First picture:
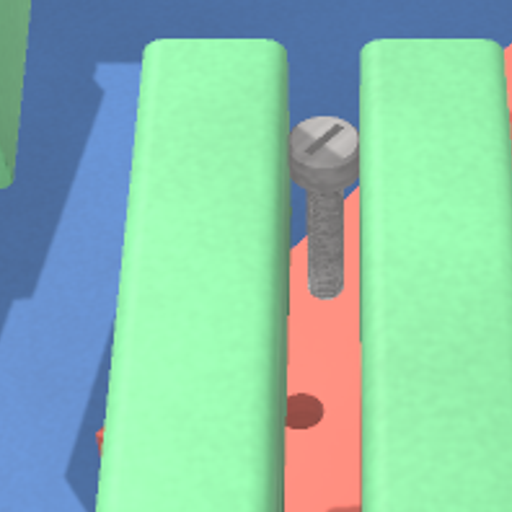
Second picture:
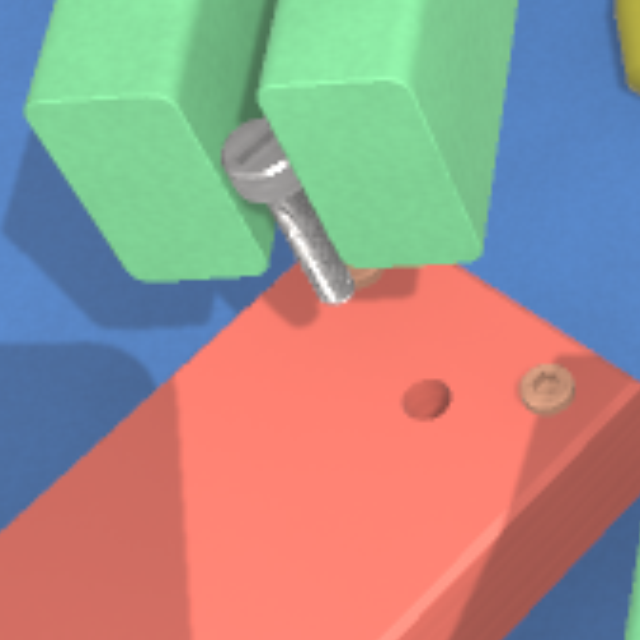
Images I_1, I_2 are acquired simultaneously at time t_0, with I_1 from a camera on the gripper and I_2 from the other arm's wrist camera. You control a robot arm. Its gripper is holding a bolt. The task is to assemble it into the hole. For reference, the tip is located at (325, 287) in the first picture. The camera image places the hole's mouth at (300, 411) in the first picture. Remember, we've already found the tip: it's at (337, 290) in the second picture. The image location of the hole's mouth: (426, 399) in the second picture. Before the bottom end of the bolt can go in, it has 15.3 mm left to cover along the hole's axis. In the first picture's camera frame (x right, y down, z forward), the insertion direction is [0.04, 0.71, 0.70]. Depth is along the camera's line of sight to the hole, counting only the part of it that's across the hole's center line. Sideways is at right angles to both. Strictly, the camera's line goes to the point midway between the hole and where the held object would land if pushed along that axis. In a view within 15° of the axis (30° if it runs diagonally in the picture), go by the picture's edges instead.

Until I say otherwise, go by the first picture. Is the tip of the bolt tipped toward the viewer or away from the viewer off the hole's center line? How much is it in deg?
Away, 1°
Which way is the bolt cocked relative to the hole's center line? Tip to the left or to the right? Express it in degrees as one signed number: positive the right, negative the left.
-2
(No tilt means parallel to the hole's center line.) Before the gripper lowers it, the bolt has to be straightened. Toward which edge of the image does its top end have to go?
Left
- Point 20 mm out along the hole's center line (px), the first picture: (285, 249)
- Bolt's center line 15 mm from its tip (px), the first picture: (324, 154)
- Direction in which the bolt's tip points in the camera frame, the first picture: [0.00, 0.70, 0.71]
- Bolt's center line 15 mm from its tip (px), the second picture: (267, 160)
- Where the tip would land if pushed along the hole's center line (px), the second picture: (391, 402)
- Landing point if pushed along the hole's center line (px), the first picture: (334, 409)
